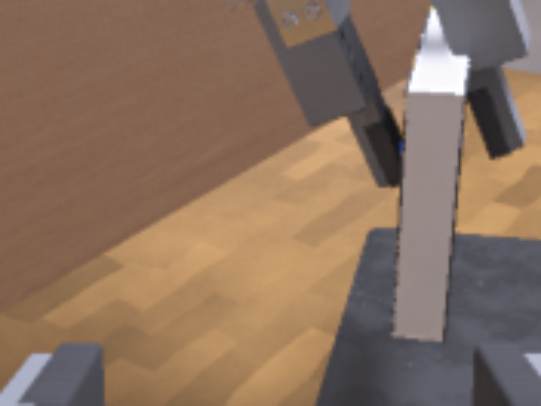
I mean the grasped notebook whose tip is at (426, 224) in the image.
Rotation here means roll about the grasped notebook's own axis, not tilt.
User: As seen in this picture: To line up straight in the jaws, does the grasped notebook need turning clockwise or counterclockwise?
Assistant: Counterclockwise
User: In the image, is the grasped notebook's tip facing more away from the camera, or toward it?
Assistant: Toward
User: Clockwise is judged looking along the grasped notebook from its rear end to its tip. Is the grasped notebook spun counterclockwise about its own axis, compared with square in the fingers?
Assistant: Yes
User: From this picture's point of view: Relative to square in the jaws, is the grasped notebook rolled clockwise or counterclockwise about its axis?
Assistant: Clockwise
